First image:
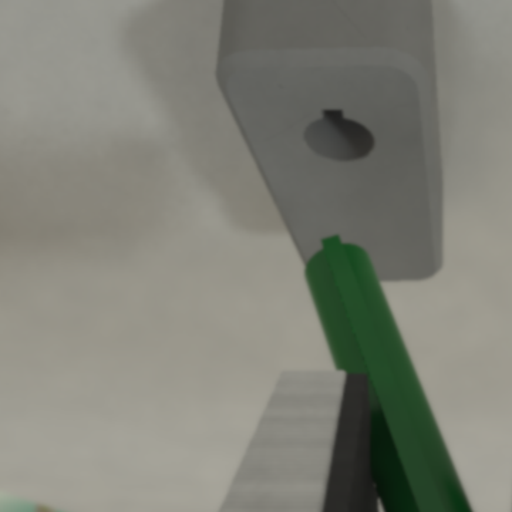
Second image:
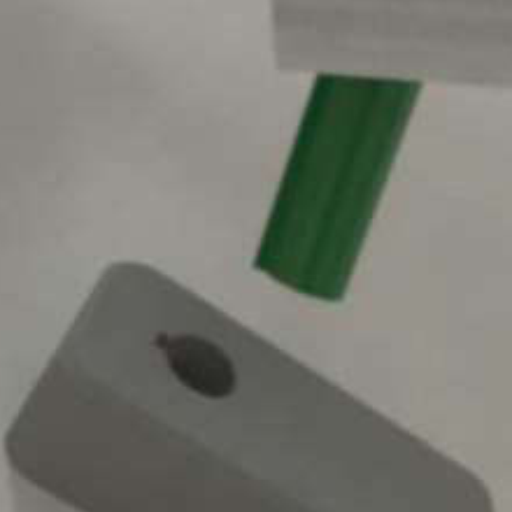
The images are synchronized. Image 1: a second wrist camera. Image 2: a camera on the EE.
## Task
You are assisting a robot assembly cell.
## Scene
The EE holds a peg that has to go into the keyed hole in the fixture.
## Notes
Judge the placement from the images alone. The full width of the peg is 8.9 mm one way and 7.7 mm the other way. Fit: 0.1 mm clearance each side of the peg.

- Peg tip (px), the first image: x=337, y=268
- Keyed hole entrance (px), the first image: x=339, y=140
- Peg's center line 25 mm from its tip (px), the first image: x=406, y=454
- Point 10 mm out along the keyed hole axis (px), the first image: x=335, y=218
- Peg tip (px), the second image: x=304, y=284
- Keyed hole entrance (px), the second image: x=202, y=365
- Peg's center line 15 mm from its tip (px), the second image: x=361, y=123
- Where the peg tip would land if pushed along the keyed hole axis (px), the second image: x=228, y=382
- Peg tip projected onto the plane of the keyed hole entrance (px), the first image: x=343, y=157
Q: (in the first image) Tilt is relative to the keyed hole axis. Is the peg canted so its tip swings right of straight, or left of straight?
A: Left
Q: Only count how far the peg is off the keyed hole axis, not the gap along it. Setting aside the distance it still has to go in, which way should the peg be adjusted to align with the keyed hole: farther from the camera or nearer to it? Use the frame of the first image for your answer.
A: Nearer
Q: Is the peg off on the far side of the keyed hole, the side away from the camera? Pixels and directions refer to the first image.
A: Yes
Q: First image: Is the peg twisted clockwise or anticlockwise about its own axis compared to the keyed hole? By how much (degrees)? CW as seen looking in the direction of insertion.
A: Clockwise, 2°
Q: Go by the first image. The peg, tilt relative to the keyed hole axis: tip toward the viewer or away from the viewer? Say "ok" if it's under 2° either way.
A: Away
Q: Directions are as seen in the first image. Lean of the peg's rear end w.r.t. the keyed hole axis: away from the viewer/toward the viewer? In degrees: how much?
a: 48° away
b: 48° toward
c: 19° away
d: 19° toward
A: d
